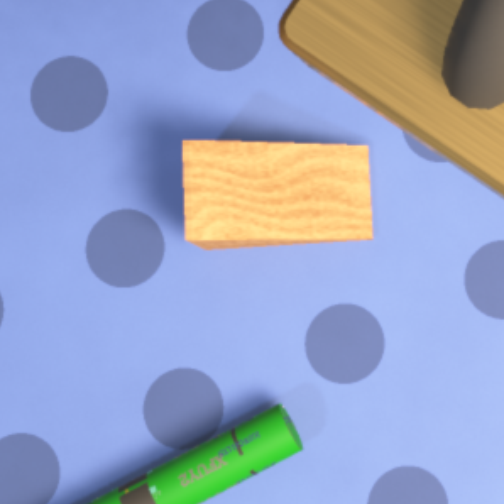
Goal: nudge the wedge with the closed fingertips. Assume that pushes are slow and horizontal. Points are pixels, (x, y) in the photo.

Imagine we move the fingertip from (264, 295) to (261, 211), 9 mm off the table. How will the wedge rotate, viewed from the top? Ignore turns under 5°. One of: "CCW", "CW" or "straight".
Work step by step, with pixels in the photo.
In the photo, it goes mostly up.
The center of mass is at (259, 195).
The push's line passes through the center of mass.
Pushing up, through the center of mass, slides it with almost no turn.
Answer: straight
